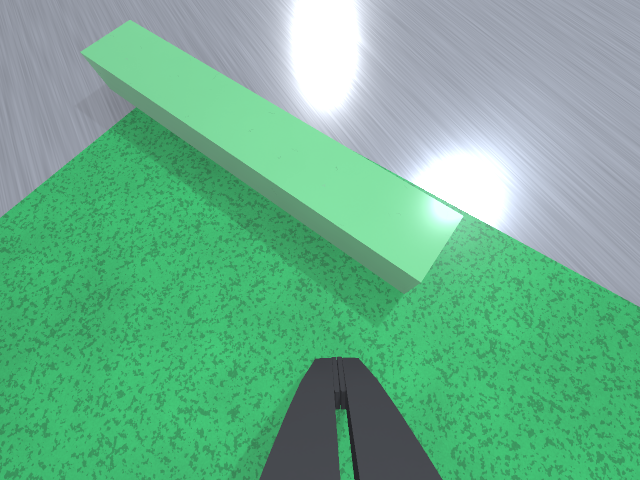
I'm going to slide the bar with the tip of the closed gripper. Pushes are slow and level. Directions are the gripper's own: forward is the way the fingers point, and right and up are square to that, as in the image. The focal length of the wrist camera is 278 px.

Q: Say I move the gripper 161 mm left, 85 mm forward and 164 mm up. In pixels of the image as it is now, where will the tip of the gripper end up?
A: [84, 64]

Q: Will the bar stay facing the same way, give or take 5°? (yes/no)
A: yes
